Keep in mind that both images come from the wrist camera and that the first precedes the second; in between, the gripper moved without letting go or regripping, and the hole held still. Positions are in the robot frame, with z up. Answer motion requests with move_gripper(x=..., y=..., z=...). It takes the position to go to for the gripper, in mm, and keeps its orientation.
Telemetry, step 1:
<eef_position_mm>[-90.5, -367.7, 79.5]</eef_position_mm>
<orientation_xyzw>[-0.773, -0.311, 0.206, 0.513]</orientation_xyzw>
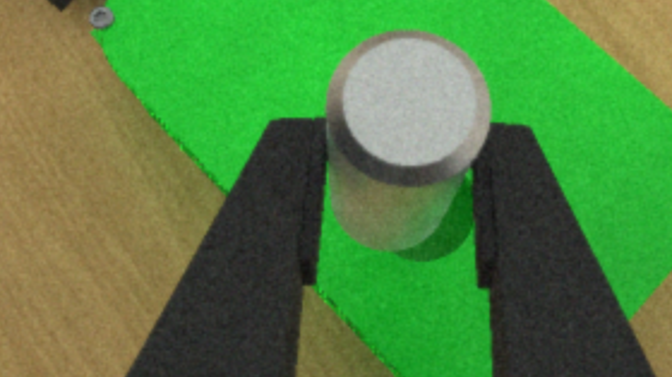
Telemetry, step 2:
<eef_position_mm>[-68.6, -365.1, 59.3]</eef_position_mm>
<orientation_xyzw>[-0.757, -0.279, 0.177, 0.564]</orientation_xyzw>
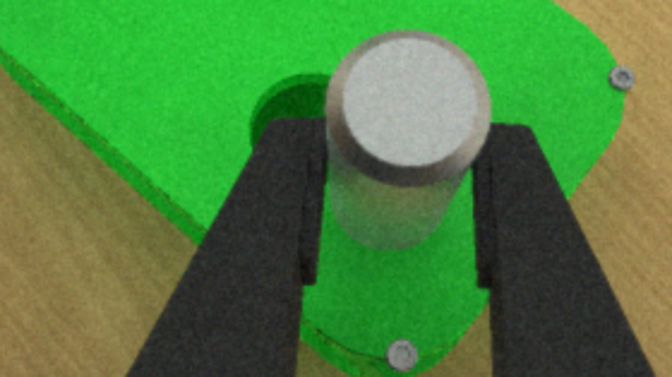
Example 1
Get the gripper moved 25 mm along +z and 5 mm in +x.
move_gripper(x=-63.6, y=-365.1, z=84.3)

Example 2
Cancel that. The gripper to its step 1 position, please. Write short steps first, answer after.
Now at [-68.6, -365.1, 59.3]
Move by [-21.9, -2.6, 20.2]
x: -68.6 - 21.9 = -90.5
y: -365.1 - 2.6 = -367.7
z: 59.3 + 20.2 = 79.5
Final answer: move_gripper(x=-90.5, y=-367.7, z=79.5)

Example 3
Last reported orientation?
[-0.757, -0.279, 0.177, 0.564]
